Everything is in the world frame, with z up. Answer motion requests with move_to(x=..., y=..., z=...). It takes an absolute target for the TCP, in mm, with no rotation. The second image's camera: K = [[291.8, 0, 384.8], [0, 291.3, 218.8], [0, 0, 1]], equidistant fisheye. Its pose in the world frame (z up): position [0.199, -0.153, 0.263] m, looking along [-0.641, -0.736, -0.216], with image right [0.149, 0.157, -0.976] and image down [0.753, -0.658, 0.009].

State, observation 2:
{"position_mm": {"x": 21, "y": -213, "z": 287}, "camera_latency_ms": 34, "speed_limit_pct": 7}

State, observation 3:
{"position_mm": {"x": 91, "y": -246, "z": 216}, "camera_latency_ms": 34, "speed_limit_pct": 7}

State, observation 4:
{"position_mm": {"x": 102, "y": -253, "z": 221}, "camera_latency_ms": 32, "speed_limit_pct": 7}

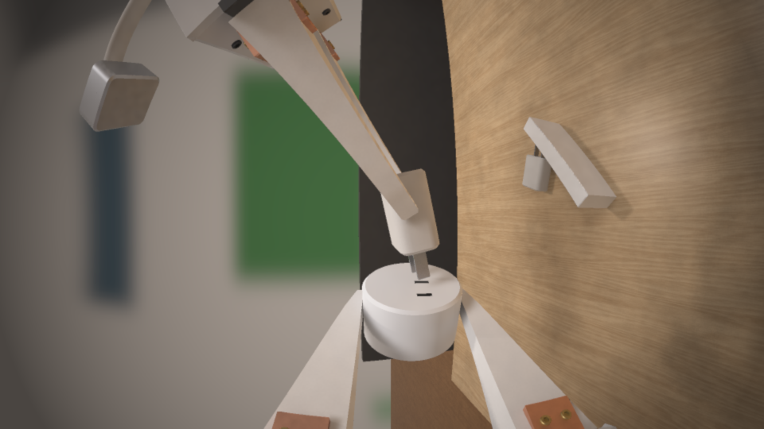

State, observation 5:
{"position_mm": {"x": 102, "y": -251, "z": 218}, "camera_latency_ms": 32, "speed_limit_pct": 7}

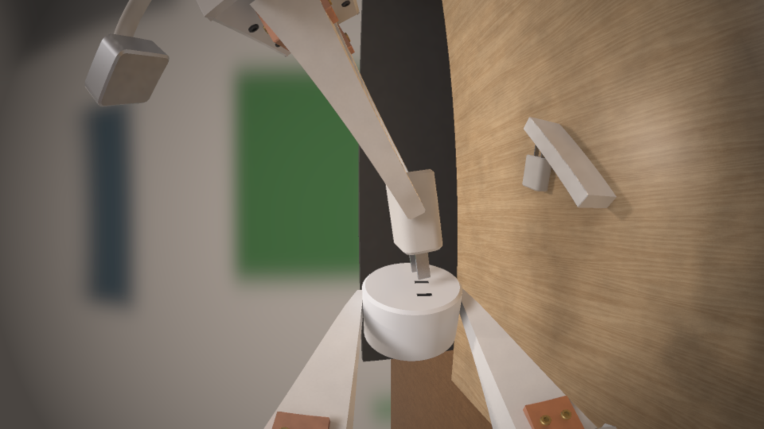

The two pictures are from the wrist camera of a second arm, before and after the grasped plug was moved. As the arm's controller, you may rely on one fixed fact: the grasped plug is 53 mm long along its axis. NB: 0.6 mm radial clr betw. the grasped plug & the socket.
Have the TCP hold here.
move_to(x=102, y=-251, z=218)
